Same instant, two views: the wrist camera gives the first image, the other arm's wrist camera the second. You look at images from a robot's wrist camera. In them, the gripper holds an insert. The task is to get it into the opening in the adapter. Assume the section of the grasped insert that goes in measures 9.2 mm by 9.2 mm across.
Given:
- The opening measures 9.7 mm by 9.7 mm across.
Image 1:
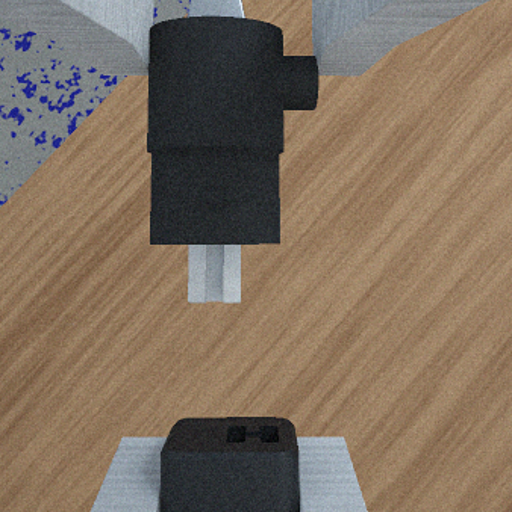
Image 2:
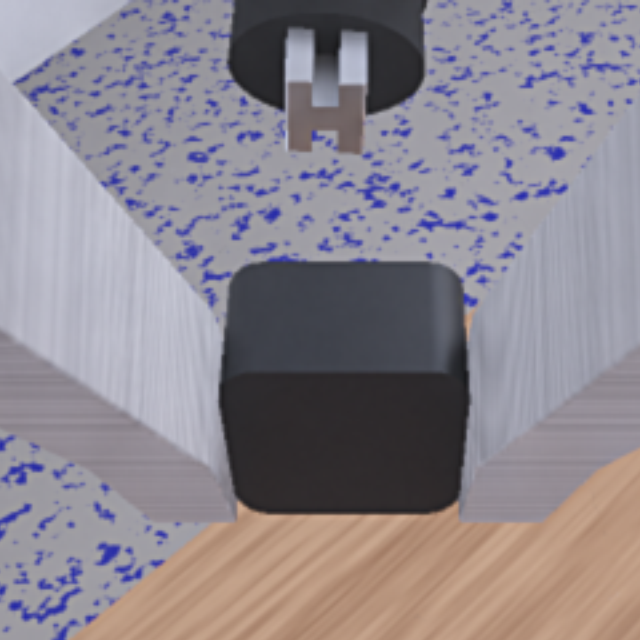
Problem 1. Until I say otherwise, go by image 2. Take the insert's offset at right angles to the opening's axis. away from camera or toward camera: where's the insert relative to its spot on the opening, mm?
toward camera, 8.3 mm
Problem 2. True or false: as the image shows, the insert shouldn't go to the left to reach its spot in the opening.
True
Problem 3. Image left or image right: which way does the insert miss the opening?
Image left
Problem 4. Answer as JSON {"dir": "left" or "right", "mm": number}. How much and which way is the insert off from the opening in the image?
{"dir": "left", "mm": 6.9}
